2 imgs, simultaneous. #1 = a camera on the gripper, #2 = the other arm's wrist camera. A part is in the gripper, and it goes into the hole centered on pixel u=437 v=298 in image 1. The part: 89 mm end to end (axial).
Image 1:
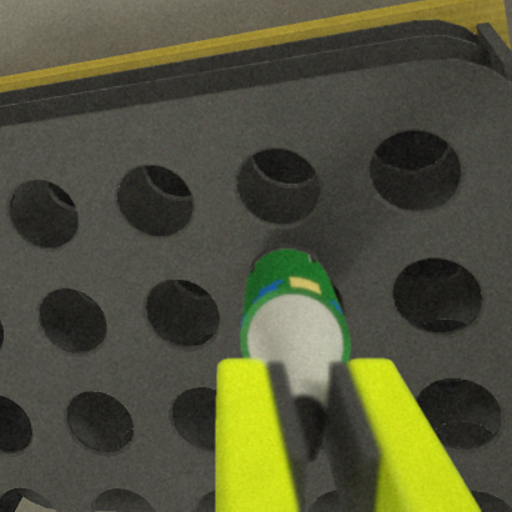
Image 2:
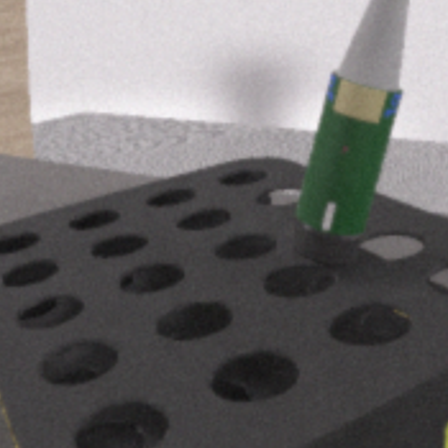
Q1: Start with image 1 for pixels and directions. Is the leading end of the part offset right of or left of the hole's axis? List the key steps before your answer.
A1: Leading end at (287,283), hole at (437,298)
Gap along the axis ≈ 4.5 mm
Pushed straight in, it lands at (289,273)
Its miss has a component of 148.6 px left
Scale that way ≈ 4.58 px/mm
Offset = 148.6 / 4.58 = 32.4 mm
Answer: Left
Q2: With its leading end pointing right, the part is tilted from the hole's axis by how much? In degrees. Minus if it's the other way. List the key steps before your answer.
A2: Leading end at (287,283)
50 mm back along its center line: (295,349)
If it were straight, that would be at (258,435)
The difference has a component of 37.4 px right
At about 6.18 px/mm, that's 37.4 / 6.18 = 6.1 mm
Its back end leans asin(6.1 / 50) = 7° that way, so its leading end points left
Answer: -7
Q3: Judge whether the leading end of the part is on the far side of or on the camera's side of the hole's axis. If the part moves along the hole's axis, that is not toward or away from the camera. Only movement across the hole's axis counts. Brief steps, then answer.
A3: Image 1: leading end at (287,283), hole at (437,298)
Image 2: leading end at (322,251), hole at (370,322)
Let g be the gap along the axis, d the offset away from image 1's camera, and s the offset to the right in image 1
s ≈ -32.4 mm
In image 1 it looks -5.1 mm out along the axis: 0.5 g + 0.85 d + 0.15 s = -5.1
In image 2 it looks 19.5 mm out along the axis: 0.86 g - 0.21 d - 0.46 s = 19.5
Solving: g = 4.6 mm, d = -3.0 mm
Answer: Camera's side
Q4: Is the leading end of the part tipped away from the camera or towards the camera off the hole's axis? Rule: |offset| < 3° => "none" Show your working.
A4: Leading end at (287,283)
50 mm back along its center line: (295,349)
If it were straight, that would be at (258,435)
The difference has a component of 80.5 px towards the camera
At about 5.3 px/mm, that's 80.5 / 5.3 = 15.2 mm
Its back end leans asin(15.2 / 50) = 18° that way, so its leading end points away from the camera
Answer: Away
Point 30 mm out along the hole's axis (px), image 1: (451,383)
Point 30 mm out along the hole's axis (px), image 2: (358,196)
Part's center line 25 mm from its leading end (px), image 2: (345,161)
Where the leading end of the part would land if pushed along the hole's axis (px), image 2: (324,266)
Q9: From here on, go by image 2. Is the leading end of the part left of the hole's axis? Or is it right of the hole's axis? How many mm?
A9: Left, 9.5 mm
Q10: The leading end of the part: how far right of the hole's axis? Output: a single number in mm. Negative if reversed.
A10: -9.5
